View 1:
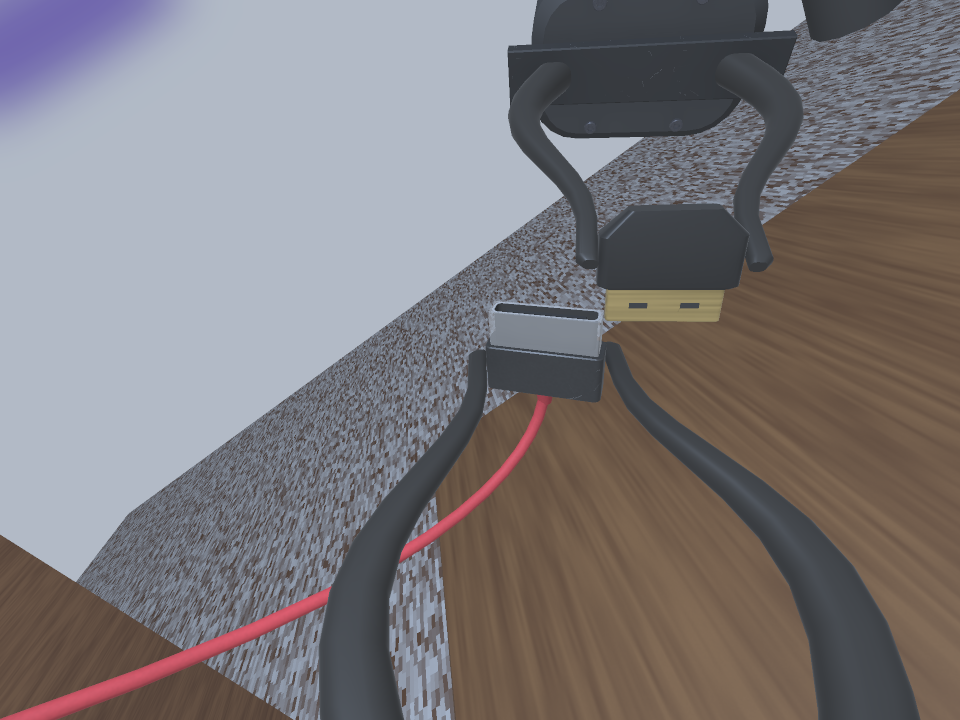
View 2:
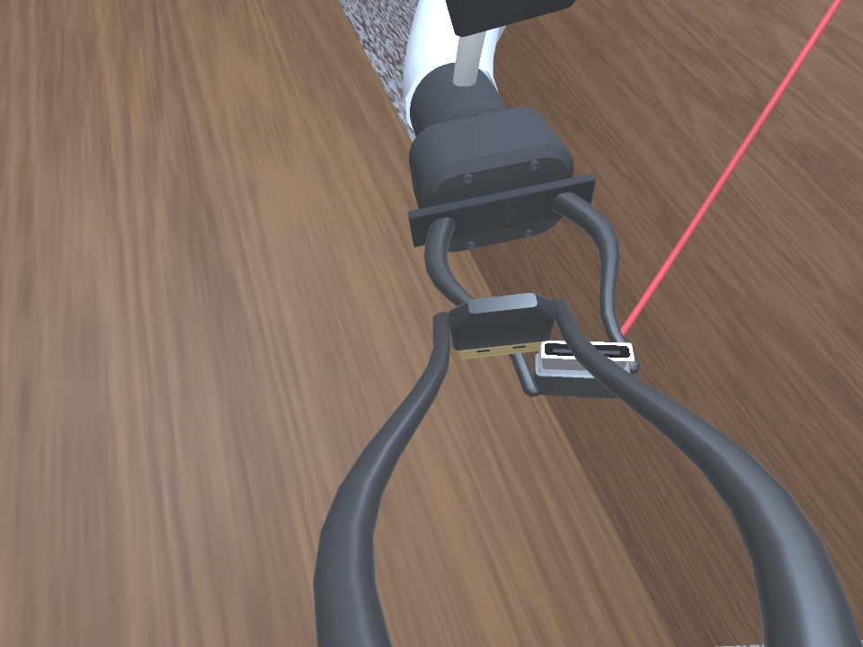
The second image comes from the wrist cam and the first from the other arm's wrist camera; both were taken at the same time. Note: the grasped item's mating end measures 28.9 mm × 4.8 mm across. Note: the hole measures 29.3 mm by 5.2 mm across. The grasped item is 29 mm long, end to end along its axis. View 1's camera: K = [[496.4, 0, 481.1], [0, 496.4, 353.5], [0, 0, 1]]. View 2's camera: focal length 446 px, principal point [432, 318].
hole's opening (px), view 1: [545, 311]
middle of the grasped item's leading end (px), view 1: [659, 317]
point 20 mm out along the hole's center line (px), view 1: [545, 243]
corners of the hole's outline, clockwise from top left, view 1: [498, 302], [599, 311], [597, 320], [493, 311]
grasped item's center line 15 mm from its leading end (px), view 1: [667, 264]
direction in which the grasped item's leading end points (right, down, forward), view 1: [0.06, 0.86, 0.50]
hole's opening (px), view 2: [586, 350]
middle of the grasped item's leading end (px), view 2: [499, 349]
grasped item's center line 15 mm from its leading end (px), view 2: [501, 327]
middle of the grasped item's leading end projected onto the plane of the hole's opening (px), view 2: [499, 350]
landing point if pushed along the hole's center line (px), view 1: [659, 319]
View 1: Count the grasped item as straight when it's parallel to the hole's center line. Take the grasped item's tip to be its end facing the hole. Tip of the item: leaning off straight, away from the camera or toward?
Toward
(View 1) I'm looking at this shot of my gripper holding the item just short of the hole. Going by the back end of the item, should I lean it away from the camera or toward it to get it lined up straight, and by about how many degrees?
Toward the camera, 3°
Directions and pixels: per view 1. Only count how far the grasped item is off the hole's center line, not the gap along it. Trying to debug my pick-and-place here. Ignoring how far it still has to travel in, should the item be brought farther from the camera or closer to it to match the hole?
Farther
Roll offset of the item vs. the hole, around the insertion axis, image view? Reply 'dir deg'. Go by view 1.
ccw 10
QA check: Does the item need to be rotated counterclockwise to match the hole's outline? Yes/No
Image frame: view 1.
No
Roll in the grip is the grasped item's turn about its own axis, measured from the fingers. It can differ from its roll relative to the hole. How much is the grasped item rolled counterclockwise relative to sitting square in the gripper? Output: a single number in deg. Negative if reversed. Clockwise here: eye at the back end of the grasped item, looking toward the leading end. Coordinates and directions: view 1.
1
